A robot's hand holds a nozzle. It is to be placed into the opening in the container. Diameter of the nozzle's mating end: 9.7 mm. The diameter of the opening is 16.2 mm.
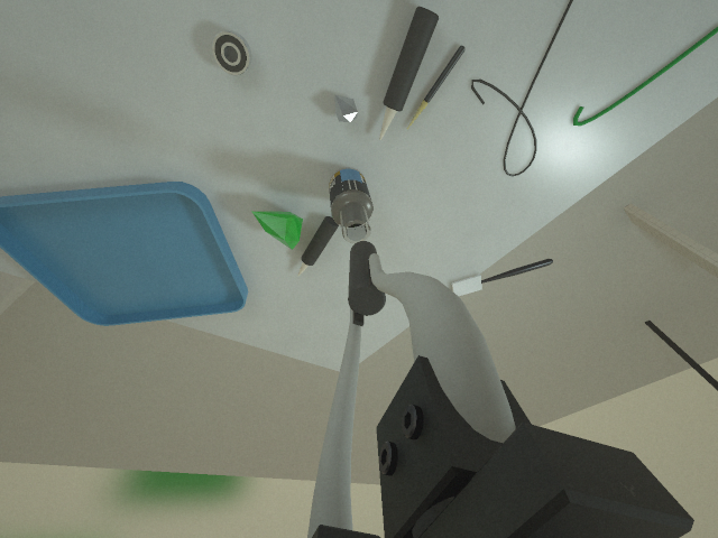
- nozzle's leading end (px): [362, 240]
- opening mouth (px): [356, 232]
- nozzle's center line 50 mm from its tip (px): [364, 268]
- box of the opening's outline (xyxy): [346, 223, 366, 240]
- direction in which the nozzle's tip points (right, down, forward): [0.00, -0.42, 0.91]
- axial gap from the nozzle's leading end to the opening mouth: 16 mm
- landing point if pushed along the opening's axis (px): [359, 228]
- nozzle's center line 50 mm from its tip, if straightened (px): [372, 289]

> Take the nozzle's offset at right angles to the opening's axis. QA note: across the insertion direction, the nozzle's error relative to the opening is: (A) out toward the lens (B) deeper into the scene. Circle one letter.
A

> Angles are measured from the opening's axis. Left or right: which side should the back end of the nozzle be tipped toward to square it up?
Right

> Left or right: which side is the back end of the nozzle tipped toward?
Left

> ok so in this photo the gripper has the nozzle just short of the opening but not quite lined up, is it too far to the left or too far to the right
too far to the right

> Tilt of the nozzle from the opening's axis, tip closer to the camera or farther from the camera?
farther
